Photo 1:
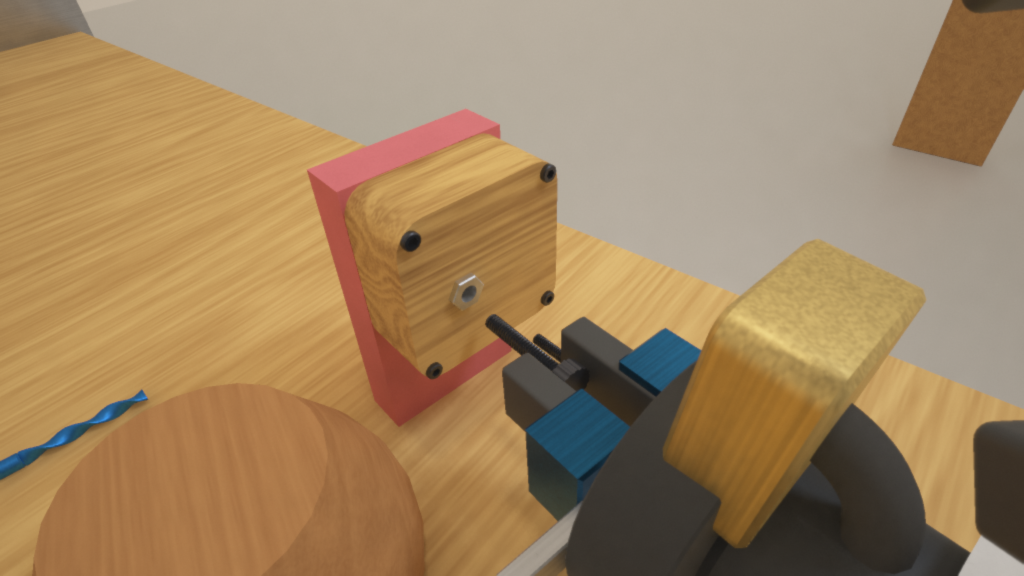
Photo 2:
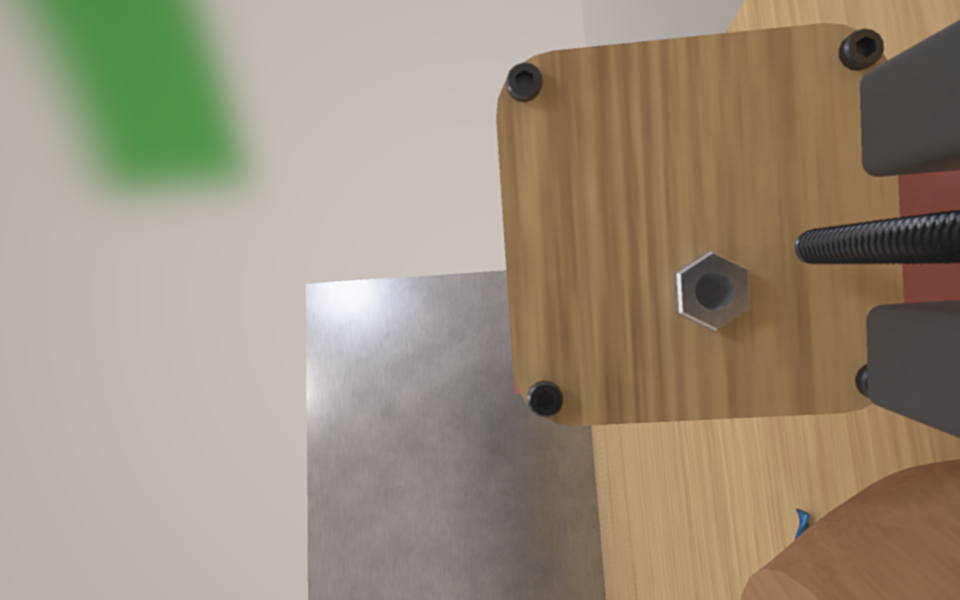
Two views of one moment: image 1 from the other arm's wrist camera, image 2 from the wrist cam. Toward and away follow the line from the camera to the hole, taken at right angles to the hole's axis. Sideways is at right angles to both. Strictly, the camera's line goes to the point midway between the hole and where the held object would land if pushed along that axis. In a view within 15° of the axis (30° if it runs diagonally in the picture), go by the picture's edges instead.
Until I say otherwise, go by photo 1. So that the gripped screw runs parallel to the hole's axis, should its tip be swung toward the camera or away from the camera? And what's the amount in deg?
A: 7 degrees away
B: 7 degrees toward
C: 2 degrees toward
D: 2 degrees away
C

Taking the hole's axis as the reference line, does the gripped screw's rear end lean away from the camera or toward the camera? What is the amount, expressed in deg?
2 degrees toward

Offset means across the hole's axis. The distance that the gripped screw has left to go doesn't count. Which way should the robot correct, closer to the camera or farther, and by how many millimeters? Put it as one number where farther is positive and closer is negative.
-15.8 mm

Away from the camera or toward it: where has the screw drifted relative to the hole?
Away from it
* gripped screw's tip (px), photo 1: [491, 320]
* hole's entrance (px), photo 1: [469, 293]
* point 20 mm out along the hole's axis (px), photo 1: [507, 323]
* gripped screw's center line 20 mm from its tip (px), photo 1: [527, 349]
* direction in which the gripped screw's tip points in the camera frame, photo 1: [-0.64, -0.46, 0.61]
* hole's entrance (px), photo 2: [714, 290]
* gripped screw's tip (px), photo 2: [812, 246]
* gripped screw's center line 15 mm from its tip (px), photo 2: [877, 242]
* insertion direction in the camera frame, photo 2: [0.07, -0.03, 1.00]
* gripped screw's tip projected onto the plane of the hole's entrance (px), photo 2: [802, 247]
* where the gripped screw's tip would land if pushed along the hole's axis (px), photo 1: [486, 316]
